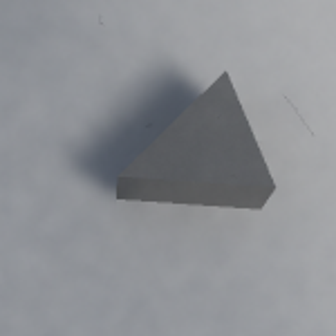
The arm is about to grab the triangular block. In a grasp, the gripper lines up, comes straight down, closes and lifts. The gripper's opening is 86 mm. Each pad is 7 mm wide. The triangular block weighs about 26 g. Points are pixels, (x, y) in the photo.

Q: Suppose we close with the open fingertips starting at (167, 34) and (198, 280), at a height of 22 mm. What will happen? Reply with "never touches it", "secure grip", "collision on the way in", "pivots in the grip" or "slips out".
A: secure grip
